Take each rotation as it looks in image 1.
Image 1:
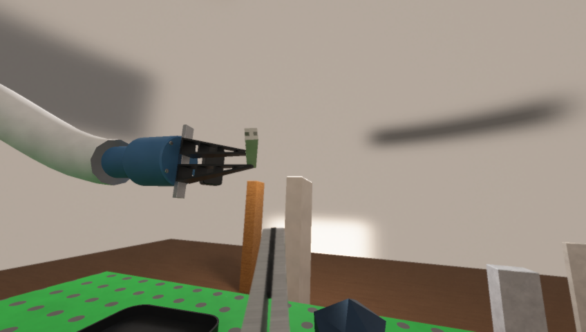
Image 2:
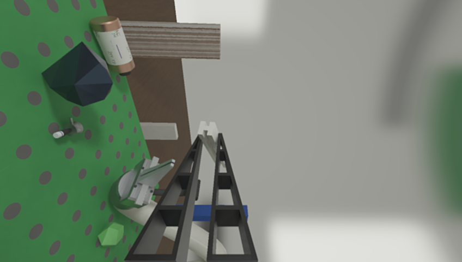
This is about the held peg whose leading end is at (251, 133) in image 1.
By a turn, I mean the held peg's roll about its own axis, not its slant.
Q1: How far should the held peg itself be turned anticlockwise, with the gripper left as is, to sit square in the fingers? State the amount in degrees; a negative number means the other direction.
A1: -9

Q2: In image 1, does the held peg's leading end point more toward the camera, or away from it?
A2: toward
